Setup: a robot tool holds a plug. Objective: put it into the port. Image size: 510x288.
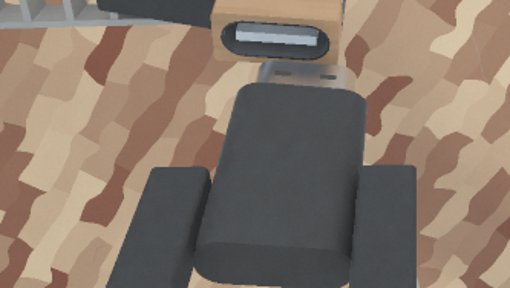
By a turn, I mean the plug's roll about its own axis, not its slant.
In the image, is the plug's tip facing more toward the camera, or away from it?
Away

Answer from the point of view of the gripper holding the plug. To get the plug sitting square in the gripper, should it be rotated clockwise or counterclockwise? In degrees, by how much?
Counterclockwise, 7°

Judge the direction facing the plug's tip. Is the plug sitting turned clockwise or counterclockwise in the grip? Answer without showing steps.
Counterclockwise
